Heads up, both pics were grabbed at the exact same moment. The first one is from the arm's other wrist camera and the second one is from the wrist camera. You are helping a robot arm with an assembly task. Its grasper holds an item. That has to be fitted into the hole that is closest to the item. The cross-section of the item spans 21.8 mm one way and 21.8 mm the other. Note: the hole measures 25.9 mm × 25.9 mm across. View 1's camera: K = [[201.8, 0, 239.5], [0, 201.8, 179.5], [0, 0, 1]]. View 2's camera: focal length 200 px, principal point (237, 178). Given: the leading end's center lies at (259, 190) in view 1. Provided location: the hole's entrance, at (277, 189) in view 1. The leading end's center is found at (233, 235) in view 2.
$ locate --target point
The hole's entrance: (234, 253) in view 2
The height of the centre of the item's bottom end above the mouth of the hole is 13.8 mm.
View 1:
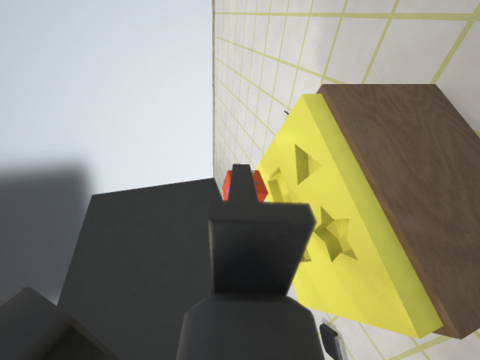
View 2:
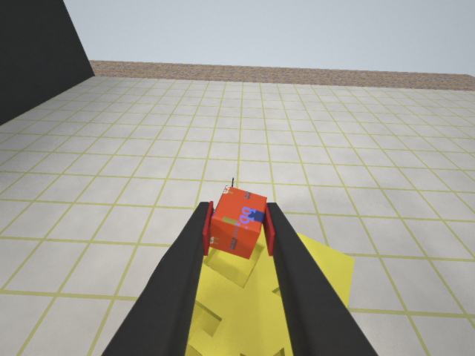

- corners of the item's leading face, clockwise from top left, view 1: (259, 171), (268, 193), (258, 209), (251, 188)
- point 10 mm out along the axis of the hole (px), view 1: (265, 192)
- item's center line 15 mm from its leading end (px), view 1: (240, 191)
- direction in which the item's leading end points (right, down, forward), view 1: [0.93, -0.02, 0.37]
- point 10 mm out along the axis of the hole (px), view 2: (234, 245)
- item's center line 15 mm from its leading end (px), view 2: (238, 219)
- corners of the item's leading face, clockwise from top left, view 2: (221, 216), (254, 226), (247, 258), (209, 246)
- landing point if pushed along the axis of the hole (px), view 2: (233, 248)
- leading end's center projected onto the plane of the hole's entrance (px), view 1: (275, 187)
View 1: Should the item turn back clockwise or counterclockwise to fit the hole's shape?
clockwise
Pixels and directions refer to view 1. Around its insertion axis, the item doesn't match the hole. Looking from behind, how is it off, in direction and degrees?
Counter-clockwise by 16°
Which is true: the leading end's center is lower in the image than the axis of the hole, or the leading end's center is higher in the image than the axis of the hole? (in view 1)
higher
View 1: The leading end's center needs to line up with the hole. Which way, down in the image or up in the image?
down
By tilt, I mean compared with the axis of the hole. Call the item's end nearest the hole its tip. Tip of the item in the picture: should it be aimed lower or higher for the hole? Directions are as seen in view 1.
higher
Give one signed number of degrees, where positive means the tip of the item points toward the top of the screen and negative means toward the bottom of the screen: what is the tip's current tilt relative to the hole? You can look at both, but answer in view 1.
-7
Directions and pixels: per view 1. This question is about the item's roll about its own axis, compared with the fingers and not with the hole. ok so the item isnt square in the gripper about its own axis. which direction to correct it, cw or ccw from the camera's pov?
ccw
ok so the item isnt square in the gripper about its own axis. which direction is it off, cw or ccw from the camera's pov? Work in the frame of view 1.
cw
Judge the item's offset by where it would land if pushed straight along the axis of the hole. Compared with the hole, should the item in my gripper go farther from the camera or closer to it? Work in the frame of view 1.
It should go closer to the camera.
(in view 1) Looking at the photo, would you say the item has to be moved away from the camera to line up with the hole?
No
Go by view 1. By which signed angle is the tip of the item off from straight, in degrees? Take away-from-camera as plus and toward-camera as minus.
+5°
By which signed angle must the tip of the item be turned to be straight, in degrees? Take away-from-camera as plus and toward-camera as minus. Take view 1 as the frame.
-5°
